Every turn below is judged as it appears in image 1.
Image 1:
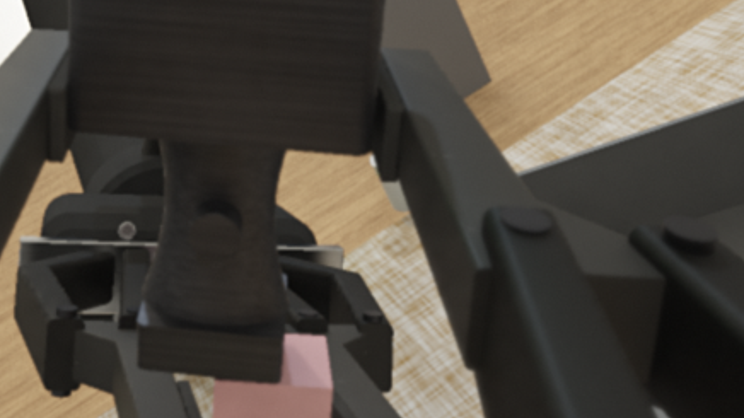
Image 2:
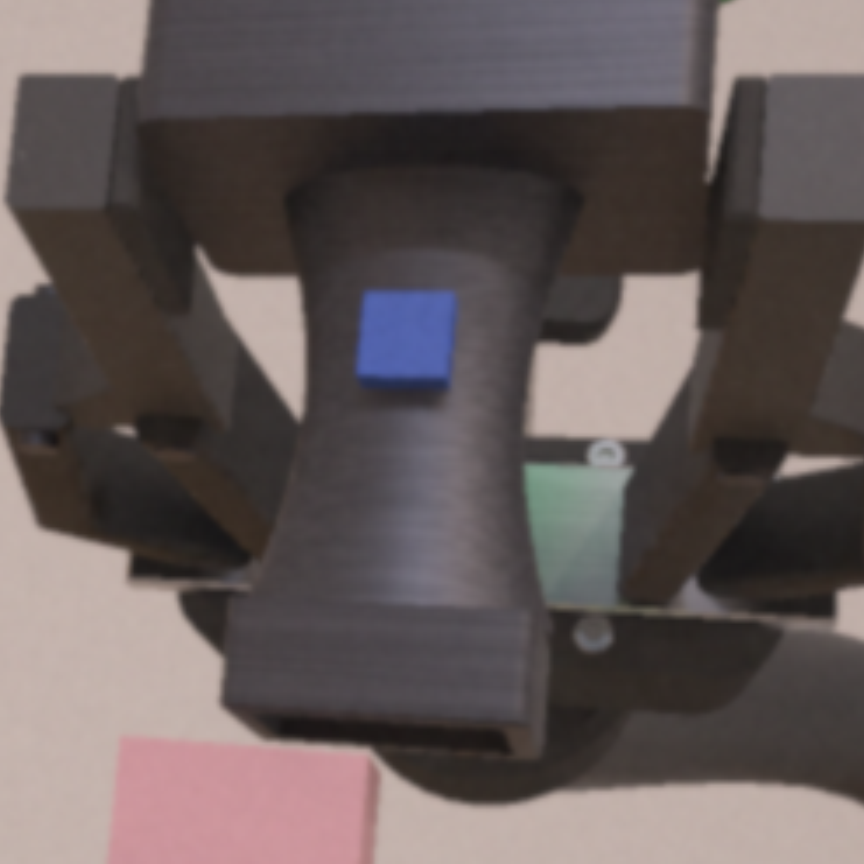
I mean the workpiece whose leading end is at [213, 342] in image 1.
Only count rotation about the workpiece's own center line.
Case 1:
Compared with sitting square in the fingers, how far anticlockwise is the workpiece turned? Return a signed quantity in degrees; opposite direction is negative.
-4

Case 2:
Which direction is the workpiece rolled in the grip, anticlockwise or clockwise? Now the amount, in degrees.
4° clockwise
